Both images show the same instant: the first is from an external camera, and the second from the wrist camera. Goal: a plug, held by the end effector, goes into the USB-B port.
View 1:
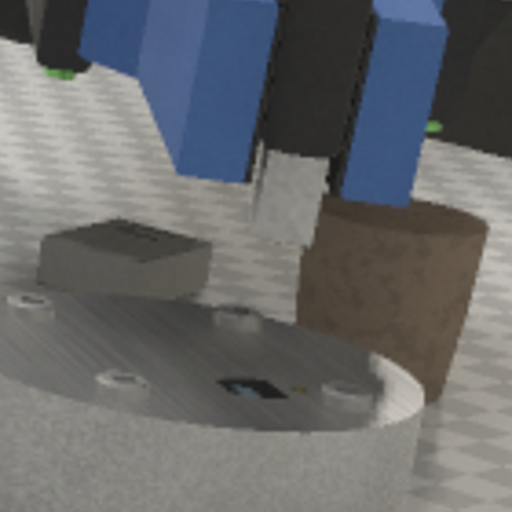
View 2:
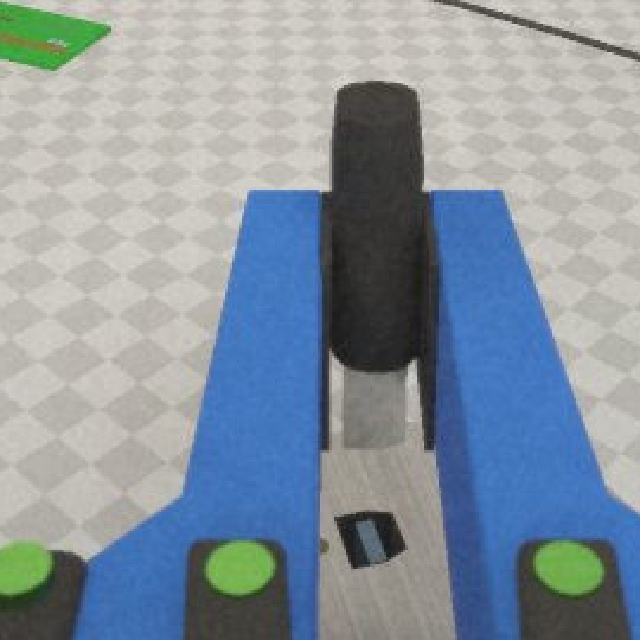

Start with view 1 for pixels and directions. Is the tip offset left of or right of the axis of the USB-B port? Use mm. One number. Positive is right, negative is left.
0

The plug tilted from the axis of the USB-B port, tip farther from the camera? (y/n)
yes

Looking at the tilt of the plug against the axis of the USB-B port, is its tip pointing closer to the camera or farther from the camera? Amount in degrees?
farther, 4 deg

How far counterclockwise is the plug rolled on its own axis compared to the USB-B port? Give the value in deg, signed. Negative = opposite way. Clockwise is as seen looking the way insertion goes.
-16

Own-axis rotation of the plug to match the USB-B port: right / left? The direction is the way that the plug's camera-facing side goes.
right

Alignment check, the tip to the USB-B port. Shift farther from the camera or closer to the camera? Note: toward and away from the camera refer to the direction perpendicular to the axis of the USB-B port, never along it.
closer

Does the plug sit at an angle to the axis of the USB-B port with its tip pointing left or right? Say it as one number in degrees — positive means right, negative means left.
-2

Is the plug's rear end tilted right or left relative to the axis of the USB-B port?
right
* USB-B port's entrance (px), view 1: (250, 388)
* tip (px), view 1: (278, 234)
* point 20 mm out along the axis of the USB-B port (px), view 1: (276, 236)
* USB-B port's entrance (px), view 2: (371, 536)
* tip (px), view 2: (373, 427)
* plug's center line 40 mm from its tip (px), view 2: (377, 120)
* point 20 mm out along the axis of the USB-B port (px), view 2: (377, 411)
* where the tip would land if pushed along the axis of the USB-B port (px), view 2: (367, 552)
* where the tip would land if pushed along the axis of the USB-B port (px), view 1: (252, 383)

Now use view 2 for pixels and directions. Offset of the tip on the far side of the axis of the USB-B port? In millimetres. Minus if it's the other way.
-3
